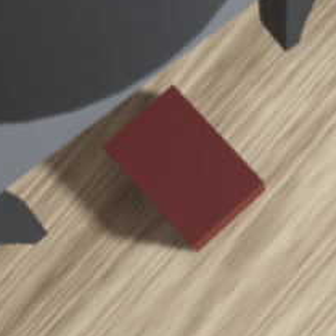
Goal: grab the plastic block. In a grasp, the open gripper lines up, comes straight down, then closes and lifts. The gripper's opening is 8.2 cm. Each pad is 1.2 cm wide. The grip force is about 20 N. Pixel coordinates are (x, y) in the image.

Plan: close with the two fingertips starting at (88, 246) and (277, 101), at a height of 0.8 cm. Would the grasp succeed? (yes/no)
yes
